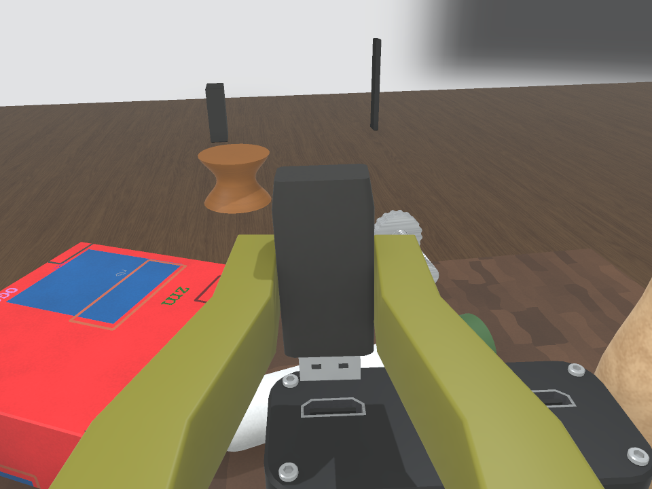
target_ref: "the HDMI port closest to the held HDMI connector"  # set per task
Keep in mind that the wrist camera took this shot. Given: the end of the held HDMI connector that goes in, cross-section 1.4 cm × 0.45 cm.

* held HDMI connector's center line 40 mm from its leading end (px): (323, 218)
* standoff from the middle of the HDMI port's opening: 9.6 mm
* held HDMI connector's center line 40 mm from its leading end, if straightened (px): (329, 219)
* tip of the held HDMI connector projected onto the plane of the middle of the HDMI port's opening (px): (330, 405)

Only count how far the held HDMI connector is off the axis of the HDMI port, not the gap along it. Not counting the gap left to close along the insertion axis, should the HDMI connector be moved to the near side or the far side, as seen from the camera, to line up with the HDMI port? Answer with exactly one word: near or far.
near

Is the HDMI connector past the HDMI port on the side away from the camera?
Yes

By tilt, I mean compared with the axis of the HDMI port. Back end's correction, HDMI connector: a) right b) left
a

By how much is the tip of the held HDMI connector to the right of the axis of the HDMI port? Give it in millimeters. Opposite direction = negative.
-0.5

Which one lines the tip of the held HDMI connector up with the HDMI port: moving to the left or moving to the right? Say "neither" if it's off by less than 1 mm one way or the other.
neither

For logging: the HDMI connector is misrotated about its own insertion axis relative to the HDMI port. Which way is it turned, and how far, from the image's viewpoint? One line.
clockwise 3 degrees
